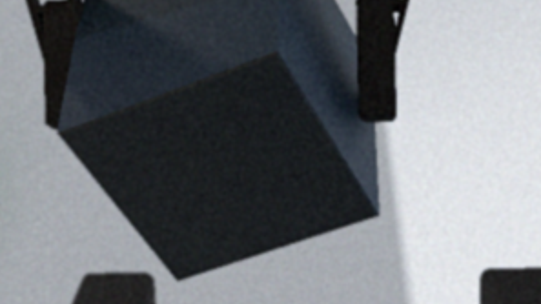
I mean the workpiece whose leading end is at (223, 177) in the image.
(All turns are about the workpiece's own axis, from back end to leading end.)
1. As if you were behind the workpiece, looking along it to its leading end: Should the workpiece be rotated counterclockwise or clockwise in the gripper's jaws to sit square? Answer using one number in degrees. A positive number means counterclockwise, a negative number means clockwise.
23
